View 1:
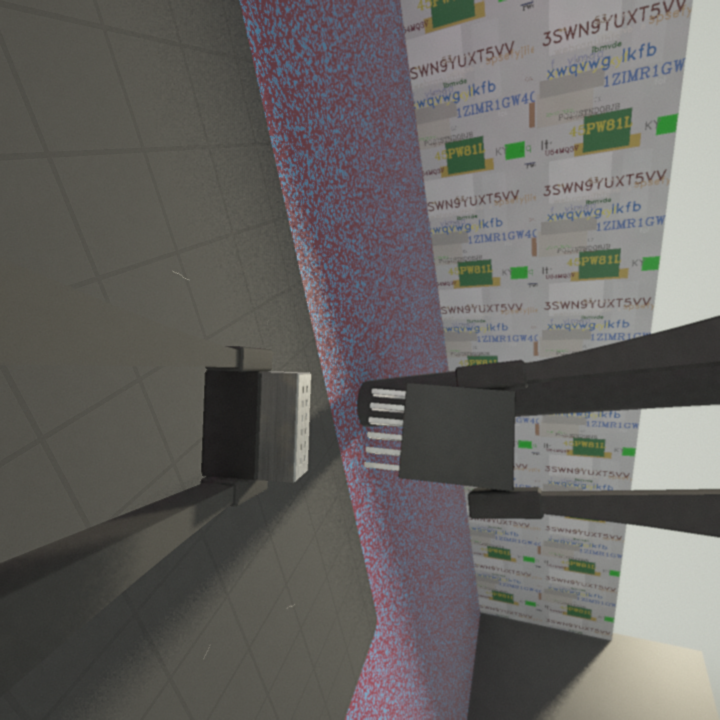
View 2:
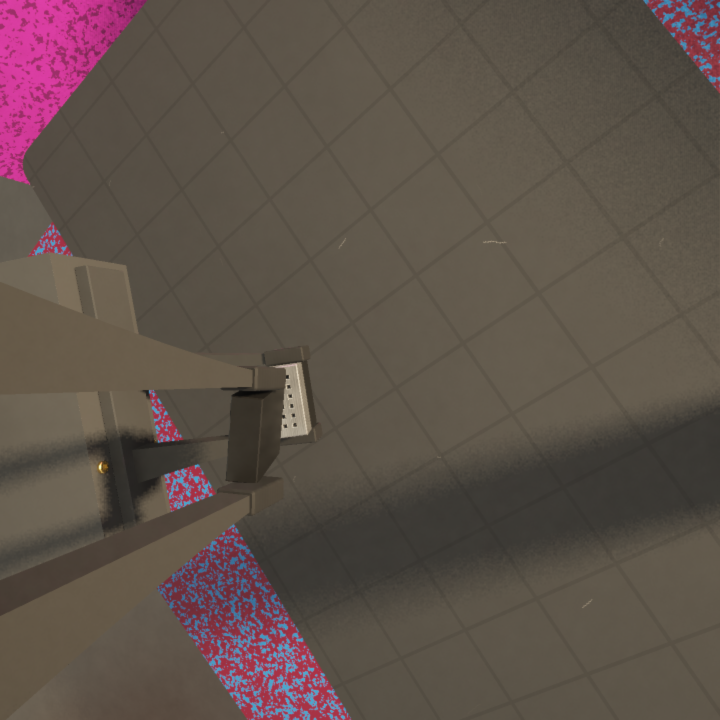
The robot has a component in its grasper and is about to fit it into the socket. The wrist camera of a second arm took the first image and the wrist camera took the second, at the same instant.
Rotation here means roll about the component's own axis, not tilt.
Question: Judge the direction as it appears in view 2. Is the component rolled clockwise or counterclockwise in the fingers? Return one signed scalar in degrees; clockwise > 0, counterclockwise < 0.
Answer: 5

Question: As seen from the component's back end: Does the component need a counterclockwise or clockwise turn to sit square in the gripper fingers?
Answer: counterclockwise

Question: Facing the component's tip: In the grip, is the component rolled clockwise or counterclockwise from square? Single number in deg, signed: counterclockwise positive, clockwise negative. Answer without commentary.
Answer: 5

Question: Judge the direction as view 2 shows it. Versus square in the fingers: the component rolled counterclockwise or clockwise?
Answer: clockwise
